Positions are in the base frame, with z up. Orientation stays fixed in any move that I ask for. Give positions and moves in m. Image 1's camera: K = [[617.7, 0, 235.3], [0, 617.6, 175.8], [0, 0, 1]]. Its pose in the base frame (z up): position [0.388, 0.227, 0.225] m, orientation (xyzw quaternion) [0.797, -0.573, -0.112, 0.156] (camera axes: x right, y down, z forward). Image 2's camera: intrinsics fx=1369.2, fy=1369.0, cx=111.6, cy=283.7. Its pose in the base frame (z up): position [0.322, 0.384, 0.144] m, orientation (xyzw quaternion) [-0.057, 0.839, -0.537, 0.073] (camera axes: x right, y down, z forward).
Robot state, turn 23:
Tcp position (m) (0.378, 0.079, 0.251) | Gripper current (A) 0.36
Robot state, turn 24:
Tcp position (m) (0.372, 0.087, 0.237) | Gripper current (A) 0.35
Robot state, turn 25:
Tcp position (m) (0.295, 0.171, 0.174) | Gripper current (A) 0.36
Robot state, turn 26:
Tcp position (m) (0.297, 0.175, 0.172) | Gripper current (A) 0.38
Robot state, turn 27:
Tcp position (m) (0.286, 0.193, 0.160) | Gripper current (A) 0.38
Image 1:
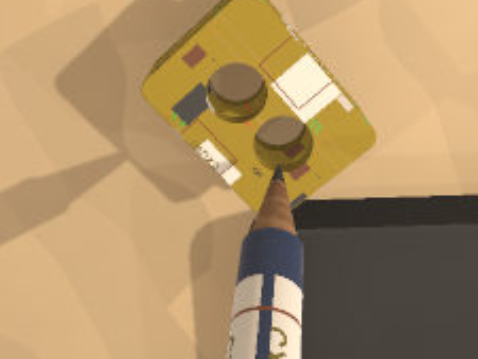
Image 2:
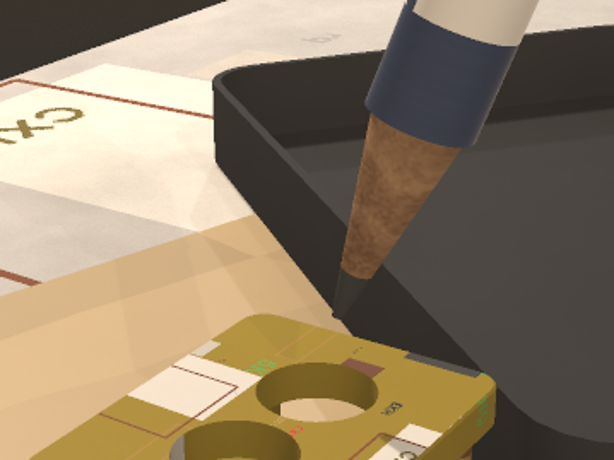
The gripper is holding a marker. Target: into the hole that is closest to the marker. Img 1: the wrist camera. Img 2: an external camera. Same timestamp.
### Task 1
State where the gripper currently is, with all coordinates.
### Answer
(0.286, 0.193, 0.160)
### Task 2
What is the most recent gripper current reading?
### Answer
0.38 A
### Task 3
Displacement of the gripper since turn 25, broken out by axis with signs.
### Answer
(-0.009, 0.022, -0.014)
